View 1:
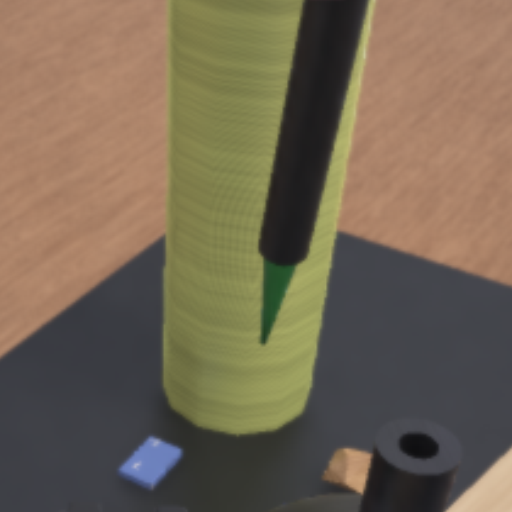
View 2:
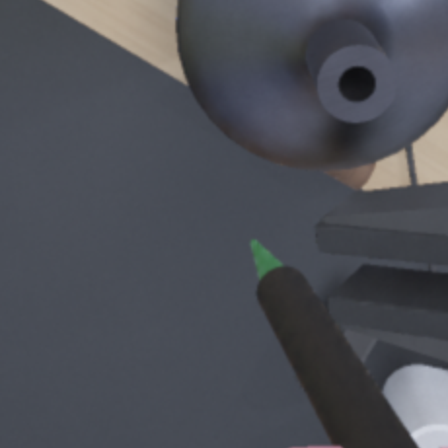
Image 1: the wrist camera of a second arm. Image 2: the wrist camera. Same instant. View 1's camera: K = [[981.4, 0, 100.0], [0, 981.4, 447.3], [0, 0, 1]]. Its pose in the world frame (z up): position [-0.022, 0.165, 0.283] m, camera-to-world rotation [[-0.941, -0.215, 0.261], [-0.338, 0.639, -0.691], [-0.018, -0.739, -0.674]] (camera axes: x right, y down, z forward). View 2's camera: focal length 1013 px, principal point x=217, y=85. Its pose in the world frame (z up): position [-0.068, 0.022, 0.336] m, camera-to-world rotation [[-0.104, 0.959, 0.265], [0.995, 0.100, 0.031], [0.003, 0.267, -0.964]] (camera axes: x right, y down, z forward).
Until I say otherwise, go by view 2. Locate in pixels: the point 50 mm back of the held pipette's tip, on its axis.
x=344, y=395
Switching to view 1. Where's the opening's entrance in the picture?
x=418, y=445
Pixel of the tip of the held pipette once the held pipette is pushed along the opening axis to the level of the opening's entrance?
x=261, y=359
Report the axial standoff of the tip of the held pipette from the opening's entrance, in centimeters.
0.34 cm
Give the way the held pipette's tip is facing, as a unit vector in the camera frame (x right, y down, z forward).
[-0.02, 0.61, 0.79]
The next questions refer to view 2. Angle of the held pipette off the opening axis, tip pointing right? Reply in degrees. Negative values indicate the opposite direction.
-10
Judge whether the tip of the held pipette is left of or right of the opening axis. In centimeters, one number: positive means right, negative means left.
-2.19
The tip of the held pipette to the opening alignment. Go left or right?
right
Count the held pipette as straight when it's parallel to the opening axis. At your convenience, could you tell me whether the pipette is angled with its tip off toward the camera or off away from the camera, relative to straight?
Away
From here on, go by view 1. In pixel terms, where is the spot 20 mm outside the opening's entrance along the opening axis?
x=448, y=335
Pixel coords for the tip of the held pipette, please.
x=263, y=342
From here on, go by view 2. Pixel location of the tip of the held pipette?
x=253, y=242
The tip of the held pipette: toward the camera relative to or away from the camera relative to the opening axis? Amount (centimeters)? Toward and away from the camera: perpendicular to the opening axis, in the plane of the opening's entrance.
away, 2.03 cm
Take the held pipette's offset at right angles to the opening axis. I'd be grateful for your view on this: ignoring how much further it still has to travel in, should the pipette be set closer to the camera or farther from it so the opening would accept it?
closer
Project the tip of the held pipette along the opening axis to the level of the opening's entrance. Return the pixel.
x=253, y=234
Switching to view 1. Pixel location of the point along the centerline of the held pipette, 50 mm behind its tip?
x=323, y=58
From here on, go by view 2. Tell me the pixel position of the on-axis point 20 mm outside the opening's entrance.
x=377, y=123
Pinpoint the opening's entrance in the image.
x=357, y=84
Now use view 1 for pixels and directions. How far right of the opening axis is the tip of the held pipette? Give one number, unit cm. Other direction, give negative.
-2.60
